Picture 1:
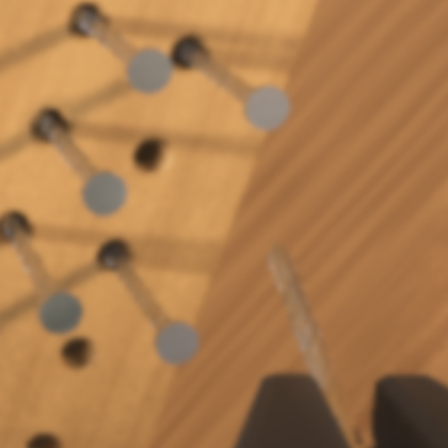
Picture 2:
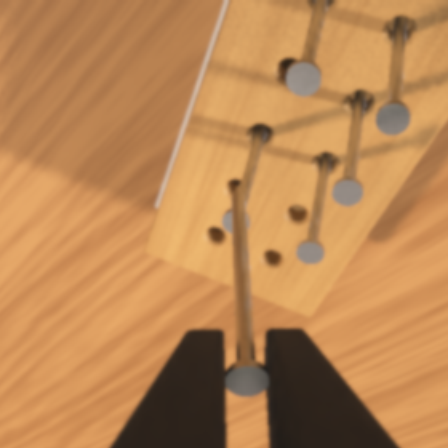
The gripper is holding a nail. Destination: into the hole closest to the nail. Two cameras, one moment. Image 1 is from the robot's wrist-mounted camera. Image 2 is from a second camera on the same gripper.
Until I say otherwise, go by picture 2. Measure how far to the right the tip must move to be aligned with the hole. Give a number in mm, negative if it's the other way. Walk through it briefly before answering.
Tip at (237, 187), hole at (289, 71)
Gap along the axis ≈ 32.0 mm
Pushed straight in, it lands at (270, 72)
Its miss has a component of 17.1 px to the left
Scale that way ≈ 5.95 px/mm
Offset = 17.1 / 5.95 = 2.9 mm
Final answer: +2.9
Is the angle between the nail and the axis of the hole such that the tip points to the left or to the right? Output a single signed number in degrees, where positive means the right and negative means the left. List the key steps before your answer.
Tip at (237, 187)
30 mm back along its center line: (244, 328)
If it were straight, that would be at (192, 343)
The difference has a component of 45.9 px to the right
At about 8.8 px/mm, that's 45.9 / 8.8 = 5.2 mm
Its rear end leans asin(5.2 / 30) = 10° that way, so its tip points to the left
Final answer: -10
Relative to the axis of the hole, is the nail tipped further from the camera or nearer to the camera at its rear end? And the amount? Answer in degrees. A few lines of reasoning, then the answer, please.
If it were straight, the nail would be seen about 37° from end-on
It's seen about 30° from end-on
Its rear end leans 37 - 30 = 7° nearer to the camera, so its tip points further from the camera
Final answer: 7° nearer
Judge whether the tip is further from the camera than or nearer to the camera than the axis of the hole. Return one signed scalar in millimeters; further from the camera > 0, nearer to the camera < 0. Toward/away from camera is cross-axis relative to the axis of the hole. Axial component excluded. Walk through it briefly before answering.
Picture 2: tip at (237, 187), hole at (289, 71)
Picture 1: tip at (274, 243), hole at (151, 157)
Let g be the gap along the axis, d the offset away from picture 2's camera, and s the offset to the right in picture 2
s ≈ -2.9 mm
In picture 2 it looks 16.0 mm out along the axis: 0.47 g + 0.88 d + 0.02 s = 16.0
In picture 1 it looks 14.4 mm out along the axis: 0.4 g - 0.52 d - 0.75 s = 14.4
Solving: g = 32.0 mm, d = 1.1 mm
Final answer: +1.1
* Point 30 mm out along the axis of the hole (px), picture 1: (237, 243)
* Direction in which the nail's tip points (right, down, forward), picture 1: [0.00, -0.33, 0.94]
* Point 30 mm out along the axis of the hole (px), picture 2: (261, 177)
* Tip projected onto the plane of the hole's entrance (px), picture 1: (176, 151)
